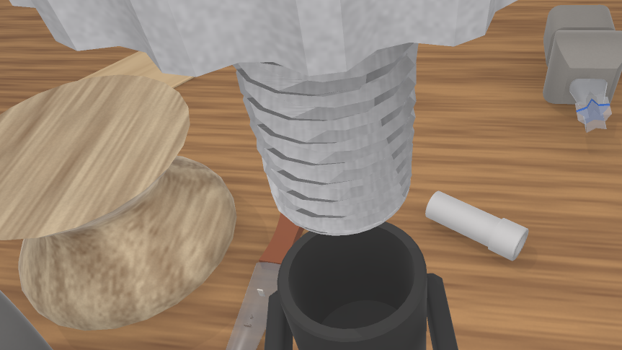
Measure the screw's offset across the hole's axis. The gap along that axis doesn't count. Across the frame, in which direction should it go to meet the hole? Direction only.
left
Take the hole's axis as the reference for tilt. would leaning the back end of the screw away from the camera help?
yes
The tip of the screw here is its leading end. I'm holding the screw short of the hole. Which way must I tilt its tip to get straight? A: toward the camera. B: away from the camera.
A
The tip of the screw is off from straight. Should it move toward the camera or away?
toward
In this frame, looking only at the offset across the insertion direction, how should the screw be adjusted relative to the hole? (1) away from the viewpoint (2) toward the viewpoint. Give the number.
2
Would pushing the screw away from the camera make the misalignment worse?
Yes
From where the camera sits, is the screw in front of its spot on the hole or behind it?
behind
